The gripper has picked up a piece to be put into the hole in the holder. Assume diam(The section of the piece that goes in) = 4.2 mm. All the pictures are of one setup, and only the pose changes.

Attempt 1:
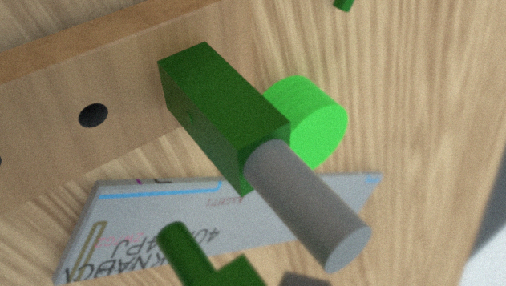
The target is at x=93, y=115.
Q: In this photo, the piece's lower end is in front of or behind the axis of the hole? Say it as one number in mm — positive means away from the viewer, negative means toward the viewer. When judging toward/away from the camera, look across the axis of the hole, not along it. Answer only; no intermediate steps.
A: 0.0

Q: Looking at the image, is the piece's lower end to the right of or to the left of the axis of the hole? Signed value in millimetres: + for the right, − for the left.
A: 0.0

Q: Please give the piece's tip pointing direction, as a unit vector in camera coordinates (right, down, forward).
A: [-0.59, -0.54, 0.60]

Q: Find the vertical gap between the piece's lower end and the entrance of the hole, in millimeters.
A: 26.0

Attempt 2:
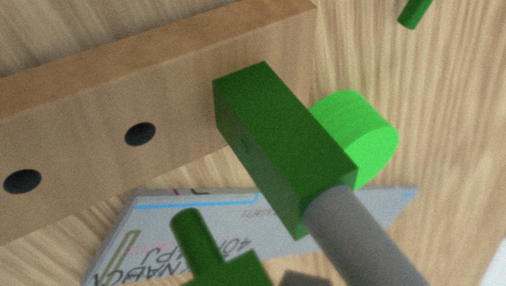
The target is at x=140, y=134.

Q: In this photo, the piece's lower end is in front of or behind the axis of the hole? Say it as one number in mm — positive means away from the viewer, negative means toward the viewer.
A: 0.1

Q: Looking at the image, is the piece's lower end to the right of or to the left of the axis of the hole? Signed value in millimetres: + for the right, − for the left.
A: -0.1

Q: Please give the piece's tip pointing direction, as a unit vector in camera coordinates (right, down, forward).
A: [-0.49, -0.61, 0.62]

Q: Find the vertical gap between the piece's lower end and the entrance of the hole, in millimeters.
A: 15.9

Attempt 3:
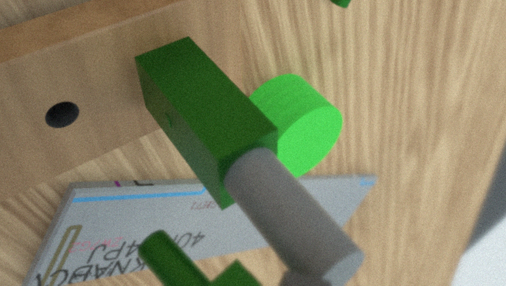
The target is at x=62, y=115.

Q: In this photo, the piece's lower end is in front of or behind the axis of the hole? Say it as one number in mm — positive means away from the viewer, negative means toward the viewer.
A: 3.1

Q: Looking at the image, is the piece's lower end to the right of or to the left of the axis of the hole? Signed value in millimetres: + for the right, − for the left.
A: 1.7

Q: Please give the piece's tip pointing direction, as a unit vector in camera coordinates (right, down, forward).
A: [-0.71, -0.54, 0.46]

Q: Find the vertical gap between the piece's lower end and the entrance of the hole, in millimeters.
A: 24.0

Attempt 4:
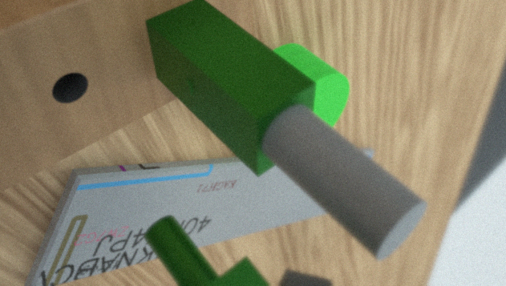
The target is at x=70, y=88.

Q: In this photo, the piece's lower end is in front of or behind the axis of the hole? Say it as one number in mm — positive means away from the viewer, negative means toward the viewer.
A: 7.6

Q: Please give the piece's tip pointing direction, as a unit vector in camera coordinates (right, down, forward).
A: [-0.65, -0.64, 0.42]

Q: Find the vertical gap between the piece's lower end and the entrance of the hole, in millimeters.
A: 20.1

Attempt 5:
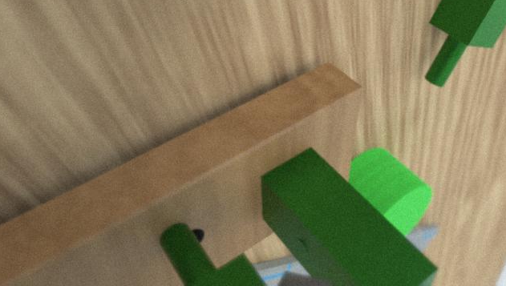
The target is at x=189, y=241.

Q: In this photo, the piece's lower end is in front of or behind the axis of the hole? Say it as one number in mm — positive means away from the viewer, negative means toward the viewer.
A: -4.2

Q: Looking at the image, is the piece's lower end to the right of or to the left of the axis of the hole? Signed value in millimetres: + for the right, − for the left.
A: -1.1

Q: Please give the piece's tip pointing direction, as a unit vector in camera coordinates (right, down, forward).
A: [-0.56, -0.52, 0.64]

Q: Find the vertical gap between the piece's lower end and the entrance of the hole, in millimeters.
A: 0.3

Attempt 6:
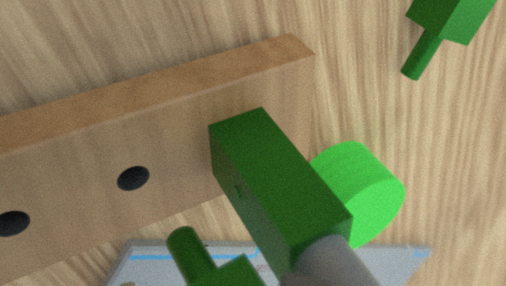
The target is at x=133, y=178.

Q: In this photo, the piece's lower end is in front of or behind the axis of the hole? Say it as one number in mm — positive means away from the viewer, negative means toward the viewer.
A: 1.4

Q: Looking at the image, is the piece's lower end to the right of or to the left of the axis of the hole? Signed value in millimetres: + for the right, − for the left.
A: 2.4

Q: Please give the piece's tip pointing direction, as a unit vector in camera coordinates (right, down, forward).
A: [-0.52, -0.48, 0.71]

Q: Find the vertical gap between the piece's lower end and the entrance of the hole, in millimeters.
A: 11.9

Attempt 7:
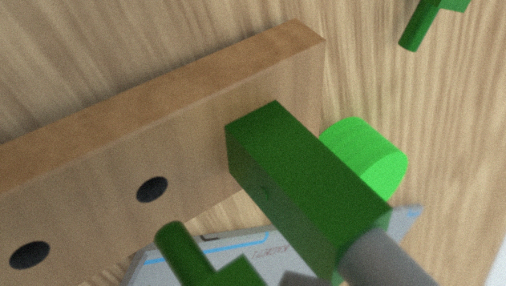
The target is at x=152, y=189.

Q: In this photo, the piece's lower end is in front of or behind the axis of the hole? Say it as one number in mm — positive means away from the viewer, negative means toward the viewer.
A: -0.9

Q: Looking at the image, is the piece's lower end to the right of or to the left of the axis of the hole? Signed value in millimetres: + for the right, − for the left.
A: -1.3

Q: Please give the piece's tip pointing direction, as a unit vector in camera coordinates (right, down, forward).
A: [-0.60, -0.55, 0.58]

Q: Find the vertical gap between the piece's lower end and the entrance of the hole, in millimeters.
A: 7.7
